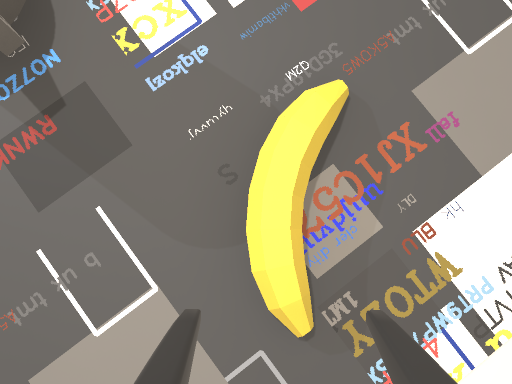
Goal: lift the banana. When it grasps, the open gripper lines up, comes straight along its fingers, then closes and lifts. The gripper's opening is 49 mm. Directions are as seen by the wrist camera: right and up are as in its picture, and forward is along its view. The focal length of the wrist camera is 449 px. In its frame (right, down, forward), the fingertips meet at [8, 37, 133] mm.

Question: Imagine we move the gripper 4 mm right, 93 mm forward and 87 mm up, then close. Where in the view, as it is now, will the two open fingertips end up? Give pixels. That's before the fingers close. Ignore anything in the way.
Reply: [231, 91] and [329, 93]

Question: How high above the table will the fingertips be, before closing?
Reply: 29 mm

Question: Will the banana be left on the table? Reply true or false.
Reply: true

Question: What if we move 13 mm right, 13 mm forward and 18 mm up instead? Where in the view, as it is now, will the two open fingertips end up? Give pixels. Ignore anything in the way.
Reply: [244, 250] and [395, 251]

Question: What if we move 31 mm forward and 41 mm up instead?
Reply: [211, 180] and [345, 181]

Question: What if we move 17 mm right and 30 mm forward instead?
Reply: [259, 292] and [393, 293]

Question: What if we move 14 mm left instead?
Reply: [153, 315] and [318, 316]

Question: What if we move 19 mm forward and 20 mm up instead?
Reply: [207, 240] and [352, 241]
